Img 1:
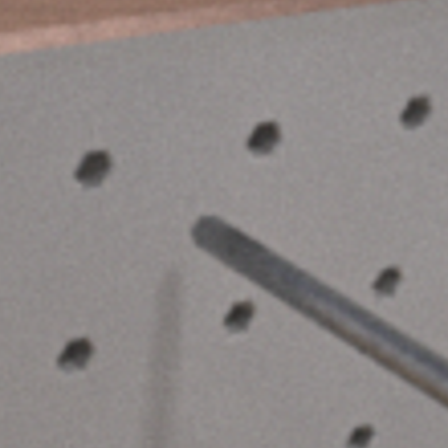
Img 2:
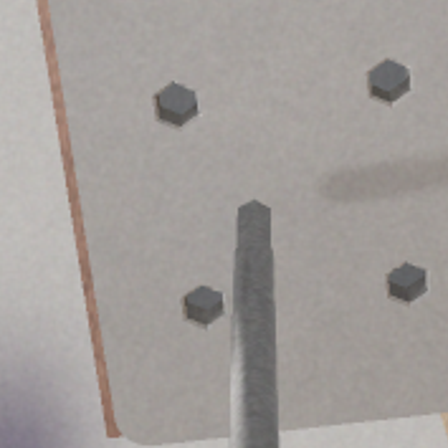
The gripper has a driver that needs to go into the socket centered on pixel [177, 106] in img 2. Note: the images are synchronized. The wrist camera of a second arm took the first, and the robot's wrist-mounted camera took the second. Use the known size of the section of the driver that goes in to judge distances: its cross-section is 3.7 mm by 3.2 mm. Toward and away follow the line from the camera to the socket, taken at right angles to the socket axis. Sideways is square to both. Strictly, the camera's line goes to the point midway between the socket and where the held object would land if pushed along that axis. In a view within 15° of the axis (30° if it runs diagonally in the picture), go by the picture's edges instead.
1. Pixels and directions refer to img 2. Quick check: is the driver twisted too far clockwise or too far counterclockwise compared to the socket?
clockwise

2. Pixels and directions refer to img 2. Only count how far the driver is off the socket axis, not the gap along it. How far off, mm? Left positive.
-8 mm

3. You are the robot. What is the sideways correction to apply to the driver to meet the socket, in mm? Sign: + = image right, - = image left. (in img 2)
-8 mm

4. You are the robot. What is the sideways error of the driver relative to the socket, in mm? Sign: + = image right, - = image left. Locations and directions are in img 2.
+8 mm

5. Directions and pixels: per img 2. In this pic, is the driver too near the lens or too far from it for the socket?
Too far

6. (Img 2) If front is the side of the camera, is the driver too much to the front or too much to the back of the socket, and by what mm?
Too much to the back, 9 mm.
